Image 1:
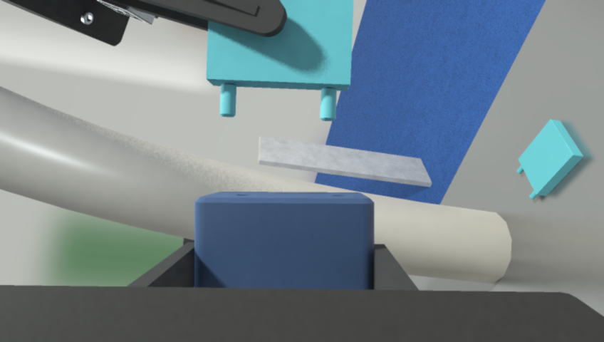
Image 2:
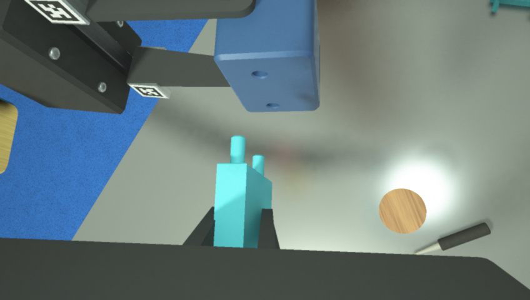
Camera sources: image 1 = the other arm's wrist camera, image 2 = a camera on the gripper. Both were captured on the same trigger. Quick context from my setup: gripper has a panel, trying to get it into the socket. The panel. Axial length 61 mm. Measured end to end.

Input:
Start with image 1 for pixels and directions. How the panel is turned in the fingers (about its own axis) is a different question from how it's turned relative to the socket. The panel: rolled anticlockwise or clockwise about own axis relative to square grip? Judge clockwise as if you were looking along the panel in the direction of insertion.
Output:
anticlockwise
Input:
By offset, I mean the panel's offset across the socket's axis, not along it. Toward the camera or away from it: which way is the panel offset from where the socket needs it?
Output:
Toward
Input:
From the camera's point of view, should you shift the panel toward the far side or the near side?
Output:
The far side
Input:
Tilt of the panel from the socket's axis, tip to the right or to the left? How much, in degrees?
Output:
2° left
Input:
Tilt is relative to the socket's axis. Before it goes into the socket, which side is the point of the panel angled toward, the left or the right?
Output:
It's angled toward the left.
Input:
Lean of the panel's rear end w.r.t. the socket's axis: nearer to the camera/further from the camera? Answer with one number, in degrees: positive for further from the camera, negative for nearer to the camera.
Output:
0
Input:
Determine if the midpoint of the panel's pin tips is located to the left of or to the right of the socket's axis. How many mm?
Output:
5.4 mm left
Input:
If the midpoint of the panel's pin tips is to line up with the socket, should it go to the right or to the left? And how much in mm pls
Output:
5.4 mm right
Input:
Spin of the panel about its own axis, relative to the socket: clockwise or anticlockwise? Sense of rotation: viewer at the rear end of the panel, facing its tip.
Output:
anticlockwise
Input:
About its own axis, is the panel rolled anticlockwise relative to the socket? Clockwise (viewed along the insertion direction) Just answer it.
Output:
yes
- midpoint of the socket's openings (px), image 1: (293, 195)
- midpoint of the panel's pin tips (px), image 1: (277, 118)
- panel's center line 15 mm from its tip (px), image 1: (279, 71)
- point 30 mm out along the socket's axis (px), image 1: (294, 104)
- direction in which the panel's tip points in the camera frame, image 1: [-0.04, 1.00, 0.01]
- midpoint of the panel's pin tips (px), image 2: (249, 146)
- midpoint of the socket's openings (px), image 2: (267, 91)
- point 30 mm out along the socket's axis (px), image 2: (264, 163)
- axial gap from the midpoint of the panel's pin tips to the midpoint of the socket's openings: 24.8 mm
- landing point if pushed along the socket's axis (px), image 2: (252, 87)
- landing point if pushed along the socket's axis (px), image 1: (277, 196)
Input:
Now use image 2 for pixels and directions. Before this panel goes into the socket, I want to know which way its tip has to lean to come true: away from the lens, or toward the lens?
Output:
Away from the lens
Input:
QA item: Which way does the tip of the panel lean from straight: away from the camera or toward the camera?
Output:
The tip leans 2° toward the camera.
